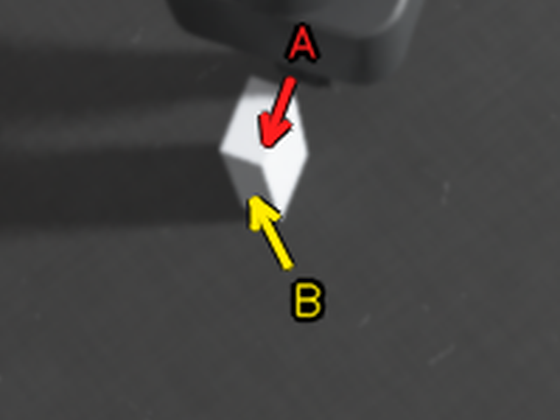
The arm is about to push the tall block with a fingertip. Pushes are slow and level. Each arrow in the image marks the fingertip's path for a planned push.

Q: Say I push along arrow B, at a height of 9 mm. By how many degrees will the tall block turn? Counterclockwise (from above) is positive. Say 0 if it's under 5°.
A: -22

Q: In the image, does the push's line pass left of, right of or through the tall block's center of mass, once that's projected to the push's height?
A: Left of it

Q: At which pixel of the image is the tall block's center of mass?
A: (266, 152)

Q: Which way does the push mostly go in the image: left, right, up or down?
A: up

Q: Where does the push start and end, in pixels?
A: From (287, 265) to (255, 201)
